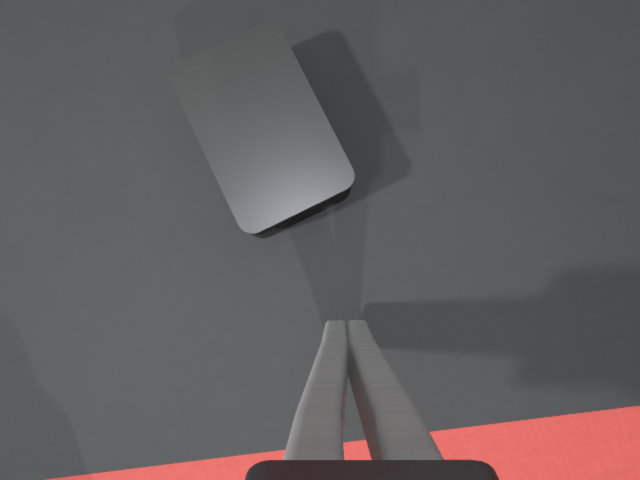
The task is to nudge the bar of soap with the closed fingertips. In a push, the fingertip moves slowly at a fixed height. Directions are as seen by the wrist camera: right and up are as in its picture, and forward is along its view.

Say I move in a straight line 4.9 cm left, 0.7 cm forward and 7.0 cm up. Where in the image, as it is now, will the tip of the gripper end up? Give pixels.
[247, 196]

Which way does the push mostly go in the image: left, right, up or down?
up

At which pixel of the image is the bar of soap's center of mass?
[265, 135]

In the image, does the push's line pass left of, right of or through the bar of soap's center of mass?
Left of it

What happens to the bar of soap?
It slides, and turns clockwise by about 20° (seen from above).
